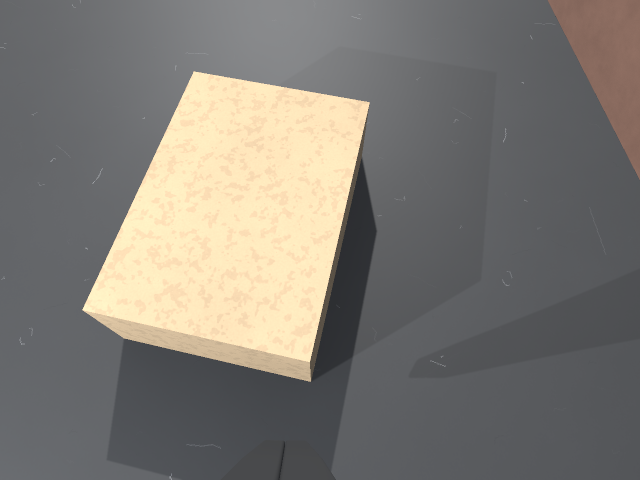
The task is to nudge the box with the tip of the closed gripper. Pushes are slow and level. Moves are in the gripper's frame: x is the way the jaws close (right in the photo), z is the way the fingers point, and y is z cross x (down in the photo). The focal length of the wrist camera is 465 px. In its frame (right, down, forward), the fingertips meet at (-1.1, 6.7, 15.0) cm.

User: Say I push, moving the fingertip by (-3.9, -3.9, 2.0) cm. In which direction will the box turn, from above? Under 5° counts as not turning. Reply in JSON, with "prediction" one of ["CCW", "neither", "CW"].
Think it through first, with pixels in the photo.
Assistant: The push goes from (285, 446) to (183, 315).
In the photo, it goes mostly up.
The center of mass is at (249, 218). Projected to the push's height, it's at (245, 206).
The push's line passes left of the center of mass.
Pushing up, left of the center of mass, turns it clockwise.
Answer: {"prediction": "CW"}
